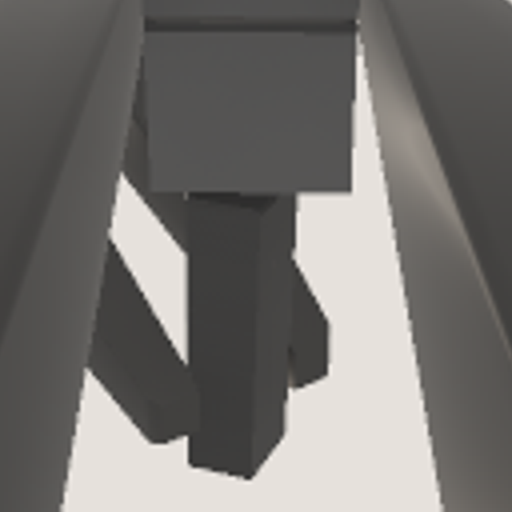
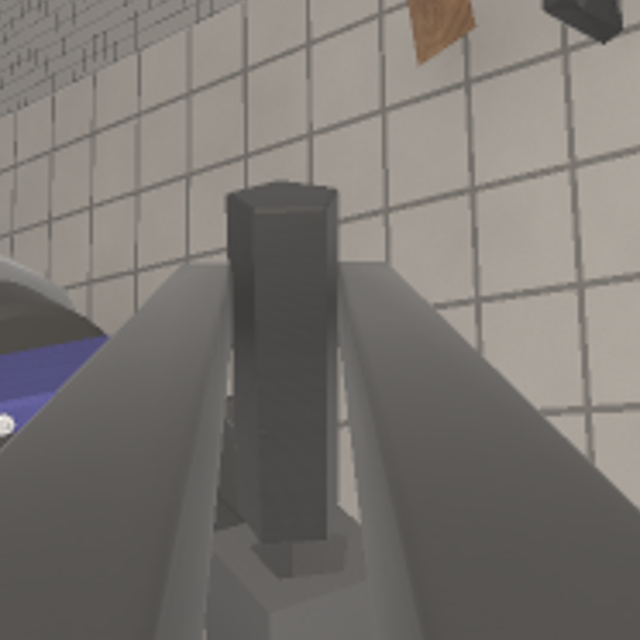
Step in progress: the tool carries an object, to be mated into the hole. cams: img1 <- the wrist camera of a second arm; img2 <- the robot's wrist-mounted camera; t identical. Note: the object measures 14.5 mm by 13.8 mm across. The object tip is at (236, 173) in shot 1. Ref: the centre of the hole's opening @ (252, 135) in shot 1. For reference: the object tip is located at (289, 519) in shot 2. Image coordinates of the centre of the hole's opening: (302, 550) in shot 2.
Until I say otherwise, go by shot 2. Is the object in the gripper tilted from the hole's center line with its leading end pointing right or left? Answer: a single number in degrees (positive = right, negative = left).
0
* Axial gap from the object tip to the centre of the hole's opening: 5.6 mm
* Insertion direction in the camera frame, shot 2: [0.01, 0.95, 0.31]
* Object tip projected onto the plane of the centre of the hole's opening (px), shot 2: (290, 554)
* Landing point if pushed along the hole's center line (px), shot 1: (236, 135)
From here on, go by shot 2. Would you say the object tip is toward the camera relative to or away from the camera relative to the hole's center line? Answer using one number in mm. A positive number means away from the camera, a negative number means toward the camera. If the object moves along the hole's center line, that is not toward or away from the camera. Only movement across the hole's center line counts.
-1.0
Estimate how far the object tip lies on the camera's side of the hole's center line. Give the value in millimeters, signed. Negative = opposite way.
+1.0
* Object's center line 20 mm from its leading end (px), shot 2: (287, 391)
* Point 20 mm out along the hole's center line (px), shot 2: (301, 423)
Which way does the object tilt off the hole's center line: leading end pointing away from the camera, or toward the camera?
Away
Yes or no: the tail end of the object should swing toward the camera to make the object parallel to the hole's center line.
No
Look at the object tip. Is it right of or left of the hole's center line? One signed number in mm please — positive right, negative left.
-1.7
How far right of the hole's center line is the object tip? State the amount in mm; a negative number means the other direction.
-1.7
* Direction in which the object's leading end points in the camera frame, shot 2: [0.02, 0.94, 0.35]
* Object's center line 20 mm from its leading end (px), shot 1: (234, 295)
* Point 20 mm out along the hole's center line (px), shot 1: (253, 265)
